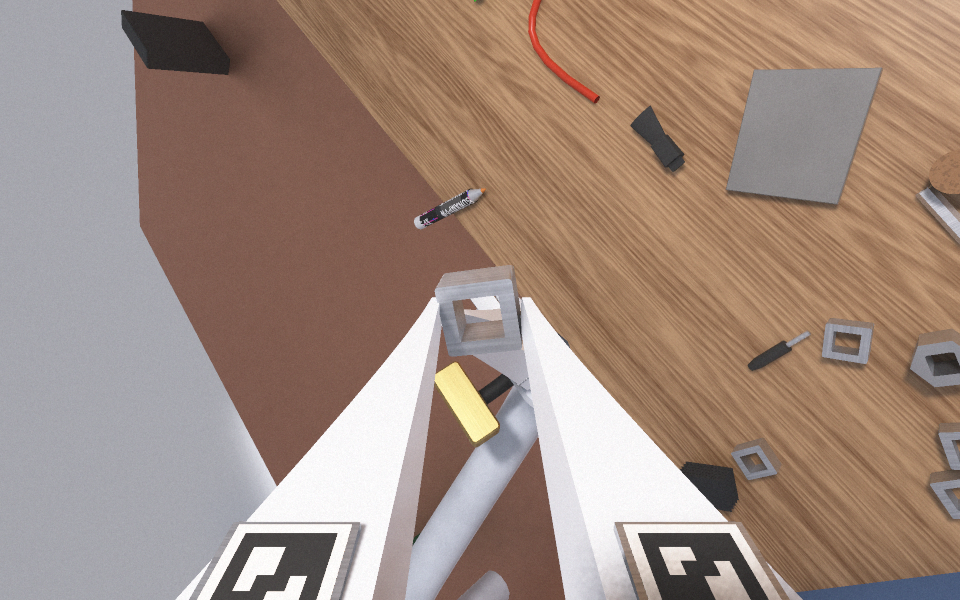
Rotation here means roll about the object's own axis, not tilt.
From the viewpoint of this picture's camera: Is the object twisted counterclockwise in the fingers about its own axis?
Yes
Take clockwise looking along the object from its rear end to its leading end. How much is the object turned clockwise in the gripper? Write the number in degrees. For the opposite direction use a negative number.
-10.0
